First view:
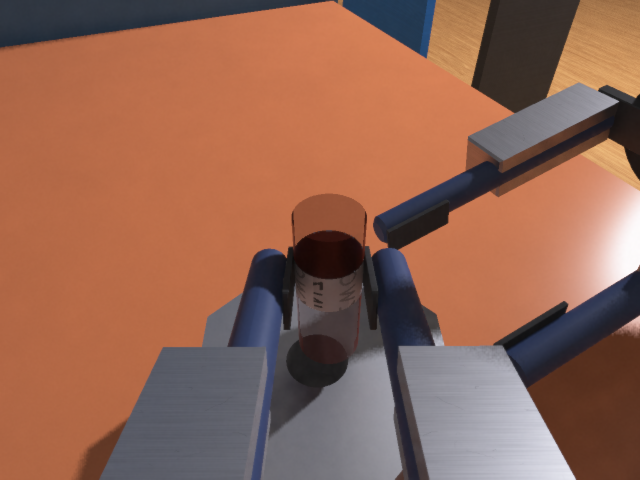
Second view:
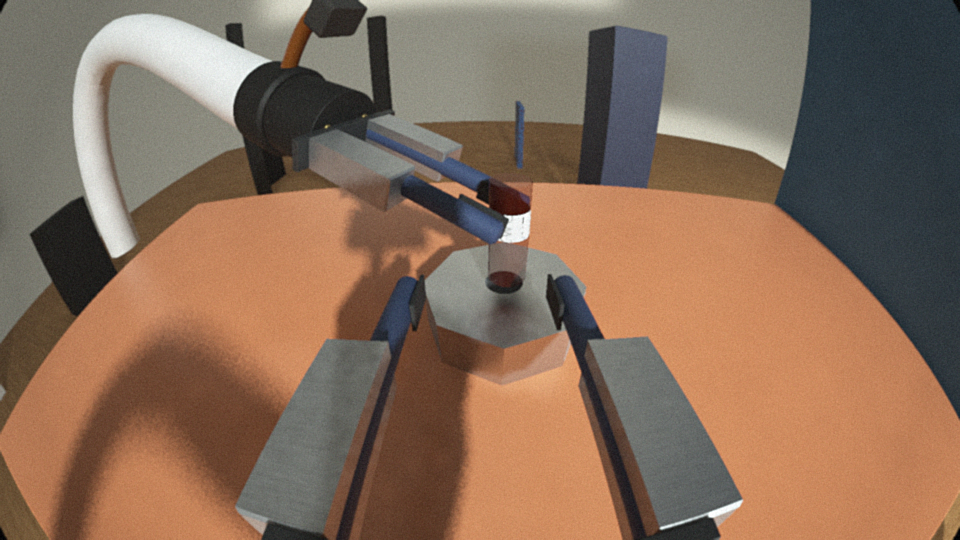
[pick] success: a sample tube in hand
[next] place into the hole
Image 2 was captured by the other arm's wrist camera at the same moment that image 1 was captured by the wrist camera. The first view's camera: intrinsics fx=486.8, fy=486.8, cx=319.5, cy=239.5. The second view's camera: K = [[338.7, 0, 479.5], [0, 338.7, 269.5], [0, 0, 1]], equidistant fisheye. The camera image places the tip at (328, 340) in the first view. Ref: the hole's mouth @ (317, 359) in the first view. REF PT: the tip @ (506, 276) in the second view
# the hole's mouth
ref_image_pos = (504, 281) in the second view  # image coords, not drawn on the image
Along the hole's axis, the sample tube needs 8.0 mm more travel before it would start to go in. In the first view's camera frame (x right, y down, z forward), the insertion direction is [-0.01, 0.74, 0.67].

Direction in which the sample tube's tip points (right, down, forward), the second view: [0.00, 0.82, 0.57]
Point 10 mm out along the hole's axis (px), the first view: (317, 344)
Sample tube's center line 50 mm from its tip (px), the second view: (510, 200)
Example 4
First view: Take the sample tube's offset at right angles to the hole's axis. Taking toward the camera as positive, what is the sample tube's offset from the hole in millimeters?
-4 mm
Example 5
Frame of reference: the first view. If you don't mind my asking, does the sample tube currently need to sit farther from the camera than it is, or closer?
closer
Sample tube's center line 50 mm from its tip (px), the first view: (329, 244)
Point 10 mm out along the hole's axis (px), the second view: (504, 269)
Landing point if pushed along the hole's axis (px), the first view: (328, 352)
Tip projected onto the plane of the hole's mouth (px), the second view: (506, 287)
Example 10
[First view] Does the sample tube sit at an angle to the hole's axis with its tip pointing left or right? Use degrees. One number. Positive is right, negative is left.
1
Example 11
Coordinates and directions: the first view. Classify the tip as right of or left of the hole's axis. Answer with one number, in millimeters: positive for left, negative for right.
-4
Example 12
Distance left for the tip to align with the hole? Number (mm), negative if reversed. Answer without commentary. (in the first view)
4
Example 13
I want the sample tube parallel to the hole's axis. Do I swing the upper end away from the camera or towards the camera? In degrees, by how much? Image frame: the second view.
Towards, 1°
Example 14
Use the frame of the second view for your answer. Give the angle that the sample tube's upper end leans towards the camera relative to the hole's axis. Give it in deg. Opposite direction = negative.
-1
